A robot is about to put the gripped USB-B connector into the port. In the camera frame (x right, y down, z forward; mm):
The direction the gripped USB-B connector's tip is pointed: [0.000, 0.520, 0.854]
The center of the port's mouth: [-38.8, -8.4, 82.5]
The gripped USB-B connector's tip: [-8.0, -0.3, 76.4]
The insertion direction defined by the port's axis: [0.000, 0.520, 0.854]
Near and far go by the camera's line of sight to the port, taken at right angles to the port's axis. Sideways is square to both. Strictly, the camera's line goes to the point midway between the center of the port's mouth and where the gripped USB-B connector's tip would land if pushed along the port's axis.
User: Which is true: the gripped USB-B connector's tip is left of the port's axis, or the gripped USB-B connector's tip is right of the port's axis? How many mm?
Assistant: 23 mm right
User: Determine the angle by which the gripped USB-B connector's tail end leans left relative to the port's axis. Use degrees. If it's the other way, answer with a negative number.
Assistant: 0
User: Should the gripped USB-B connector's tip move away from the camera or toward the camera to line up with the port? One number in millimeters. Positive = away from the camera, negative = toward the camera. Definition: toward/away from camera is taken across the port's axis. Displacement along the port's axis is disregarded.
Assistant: +23
